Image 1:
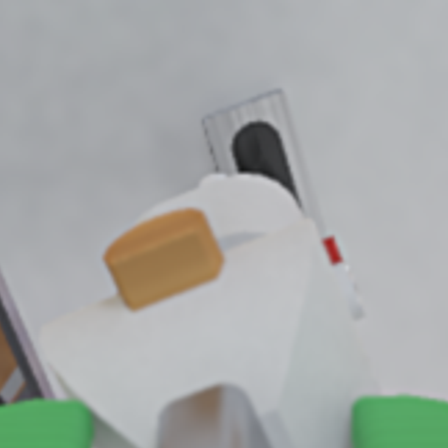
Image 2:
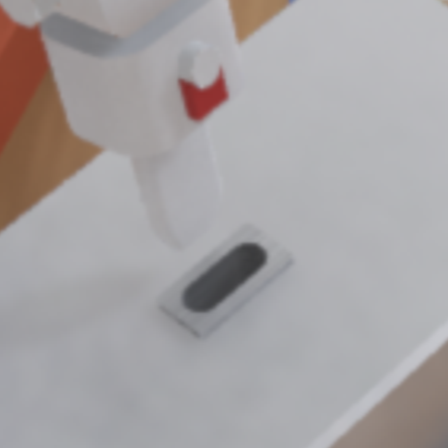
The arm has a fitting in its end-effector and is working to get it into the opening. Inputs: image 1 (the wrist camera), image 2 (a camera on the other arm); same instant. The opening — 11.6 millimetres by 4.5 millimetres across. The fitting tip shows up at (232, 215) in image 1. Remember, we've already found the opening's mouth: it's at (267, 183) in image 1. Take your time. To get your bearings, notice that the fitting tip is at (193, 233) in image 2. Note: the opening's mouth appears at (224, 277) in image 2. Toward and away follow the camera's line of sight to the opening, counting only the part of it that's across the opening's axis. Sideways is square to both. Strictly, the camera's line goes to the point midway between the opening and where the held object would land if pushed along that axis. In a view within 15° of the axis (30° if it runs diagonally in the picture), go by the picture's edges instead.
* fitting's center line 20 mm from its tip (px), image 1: (236, 306)
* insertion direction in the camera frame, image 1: [-0.19, -0.52, 0.83]
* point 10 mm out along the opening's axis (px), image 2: (211, 218)
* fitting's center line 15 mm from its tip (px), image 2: (163, 123)
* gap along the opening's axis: 4.1 mm
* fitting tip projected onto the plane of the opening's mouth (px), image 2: (199, 257)
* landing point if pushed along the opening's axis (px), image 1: (223, 198)

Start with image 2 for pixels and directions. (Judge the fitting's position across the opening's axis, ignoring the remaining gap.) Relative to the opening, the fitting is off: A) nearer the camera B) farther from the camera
B

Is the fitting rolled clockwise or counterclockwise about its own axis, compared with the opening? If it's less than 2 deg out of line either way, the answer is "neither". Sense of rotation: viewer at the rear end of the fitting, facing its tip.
counterclockwise

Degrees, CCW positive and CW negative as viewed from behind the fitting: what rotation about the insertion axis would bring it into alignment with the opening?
-5°

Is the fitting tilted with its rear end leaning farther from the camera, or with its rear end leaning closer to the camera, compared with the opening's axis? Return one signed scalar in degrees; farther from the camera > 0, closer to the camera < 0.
11

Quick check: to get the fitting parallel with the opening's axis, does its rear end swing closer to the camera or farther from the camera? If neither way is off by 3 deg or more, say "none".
closer

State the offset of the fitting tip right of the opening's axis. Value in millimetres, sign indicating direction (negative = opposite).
-2.2

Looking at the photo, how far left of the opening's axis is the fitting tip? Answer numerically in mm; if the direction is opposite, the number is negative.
2.2

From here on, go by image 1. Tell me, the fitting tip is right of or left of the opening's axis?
left

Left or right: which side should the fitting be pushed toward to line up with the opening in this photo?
right

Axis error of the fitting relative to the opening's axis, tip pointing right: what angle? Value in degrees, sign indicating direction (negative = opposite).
8

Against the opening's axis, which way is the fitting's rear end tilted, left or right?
left
